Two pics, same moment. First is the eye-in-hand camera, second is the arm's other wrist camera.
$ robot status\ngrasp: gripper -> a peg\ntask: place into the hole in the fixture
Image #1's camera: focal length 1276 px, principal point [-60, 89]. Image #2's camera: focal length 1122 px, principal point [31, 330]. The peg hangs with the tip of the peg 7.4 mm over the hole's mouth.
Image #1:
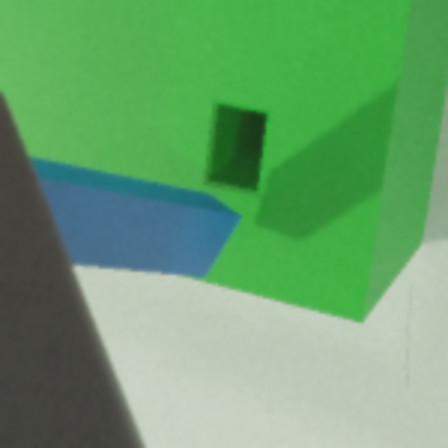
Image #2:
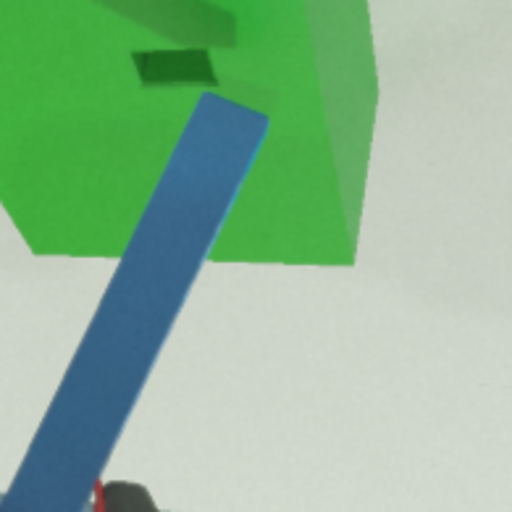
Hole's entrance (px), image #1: [236, 148]
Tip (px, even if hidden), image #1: [209, 236]
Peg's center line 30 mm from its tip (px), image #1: [90, 218]
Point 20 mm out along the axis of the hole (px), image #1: [182, 183]
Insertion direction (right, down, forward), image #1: [0.52, -0.17, 0.83]
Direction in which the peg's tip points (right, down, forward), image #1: [0.62, 0.16, 0.77]
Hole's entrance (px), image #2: [172, 69]
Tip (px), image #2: [236, 109]
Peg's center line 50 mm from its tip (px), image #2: [74, 442]
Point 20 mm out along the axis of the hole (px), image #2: [144, 186]
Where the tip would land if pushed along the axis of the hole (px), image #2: [245, 66]
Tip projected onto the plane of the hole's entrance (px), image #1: [227, 221]

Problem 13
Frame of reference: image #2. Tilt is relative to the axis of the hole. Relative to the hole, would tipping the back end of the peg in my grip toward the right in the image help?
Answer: Yes

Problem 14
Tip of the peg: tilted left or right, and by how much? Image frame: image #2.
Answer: Right by 13°

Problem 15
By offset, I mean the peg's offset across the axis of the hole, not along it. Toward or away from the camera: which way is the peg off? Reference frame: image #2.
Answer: Toward the camera

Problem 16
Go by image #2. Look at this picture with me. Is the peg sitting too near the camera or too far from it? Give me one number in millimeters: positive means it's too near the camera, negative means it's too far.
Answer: +3.5 mm

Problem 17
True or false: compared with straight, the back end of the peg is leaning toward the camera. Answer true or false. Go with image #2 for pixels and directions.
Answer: false

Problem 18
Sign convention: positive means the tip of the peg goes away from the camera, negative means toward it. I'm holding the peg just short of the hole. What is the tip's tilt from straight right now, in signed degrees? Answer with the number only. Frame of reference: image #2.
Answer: -15

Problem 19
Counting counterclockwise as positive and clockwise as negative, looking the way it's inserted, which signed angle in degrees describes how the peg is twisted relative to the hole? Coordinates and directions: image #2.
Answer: -19°

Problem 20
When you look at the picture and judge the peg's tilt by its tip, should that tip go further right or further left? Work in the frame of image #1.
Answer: The tip should go further left.
